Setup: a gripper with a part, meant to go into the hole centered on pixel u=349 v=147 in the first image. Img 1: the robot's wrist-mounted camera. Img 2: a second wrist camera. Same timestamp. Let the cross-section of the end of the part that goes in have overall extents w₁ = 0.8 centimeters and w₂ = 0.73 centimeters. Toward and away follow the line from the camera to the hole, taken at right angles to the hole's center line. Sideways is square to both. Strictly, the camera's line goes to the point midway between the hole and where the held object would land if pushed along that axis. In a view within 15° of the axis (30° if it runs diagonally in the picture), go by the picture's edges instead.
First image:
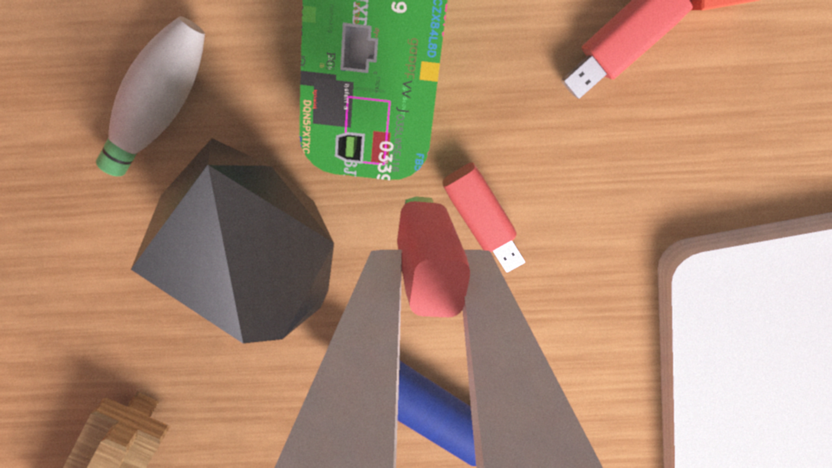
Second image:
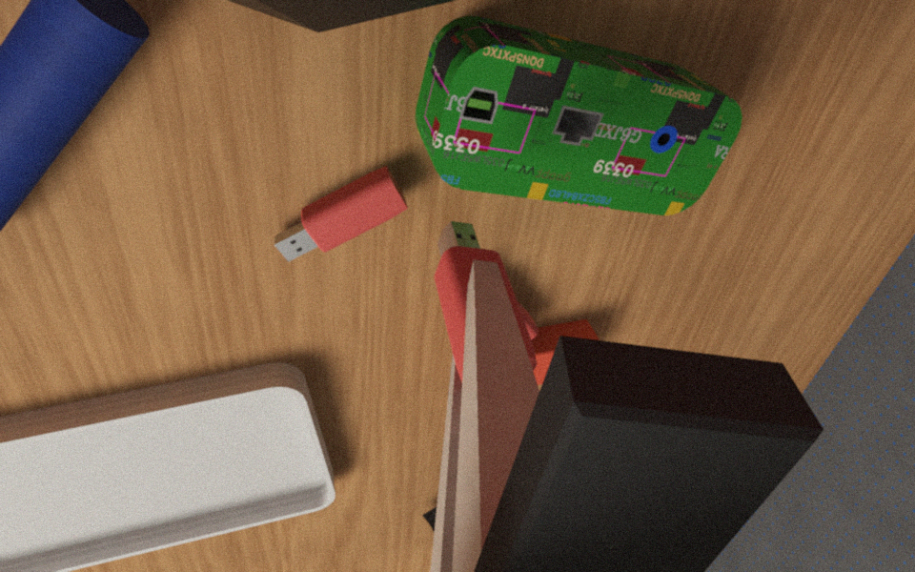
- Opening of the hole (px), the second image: (480, 105)
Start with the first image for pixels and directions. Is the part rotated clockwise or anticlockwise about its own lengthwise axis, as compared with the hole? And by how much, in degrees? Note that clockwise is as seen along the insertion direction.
1° clockwise
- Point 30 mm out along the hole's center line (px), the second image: (516, 156)
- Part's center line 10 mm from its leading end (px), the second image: (465, 260)
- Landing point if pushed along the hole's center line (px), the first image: (416, 178)
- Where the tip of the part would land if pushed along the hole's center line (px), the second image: (431, 176)
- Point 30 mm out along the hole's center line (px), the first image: (336, 174)
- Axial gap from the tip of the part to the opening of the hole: 29.0 mm
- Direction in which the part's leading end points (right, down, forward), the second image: [-0.20, -0.70, 0.68]
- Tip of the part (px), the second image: (456, 233)
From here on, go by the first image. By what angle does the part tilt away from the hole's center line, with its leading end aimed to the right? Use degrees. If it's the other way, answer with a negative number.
-6
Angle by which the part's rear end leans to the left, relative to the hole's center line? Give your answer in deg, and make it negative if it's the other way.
-6
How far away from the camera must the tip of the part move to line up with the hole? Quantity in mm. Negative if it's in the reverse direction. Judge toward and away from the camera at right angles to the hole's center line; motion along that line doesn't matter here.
-5.4
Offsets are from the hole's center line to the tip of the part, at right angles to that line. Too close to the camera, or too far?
Too far.
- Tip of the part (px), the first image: (416, 209)
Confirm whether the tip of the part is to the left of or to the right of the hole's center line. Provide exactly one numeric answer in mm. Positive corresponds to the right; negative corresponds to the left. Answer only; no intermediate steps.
23.3
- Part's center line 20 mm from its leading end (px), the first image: (425, 240)
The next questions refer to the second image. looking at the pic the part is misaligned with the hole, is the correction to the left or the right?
to the right
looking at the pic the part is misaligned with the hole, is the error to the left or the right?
to the left
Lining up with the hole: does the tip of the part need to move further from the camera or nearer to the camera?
Nearer
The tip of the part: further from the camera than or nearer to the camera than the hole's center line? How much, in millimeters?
11.4 mm further
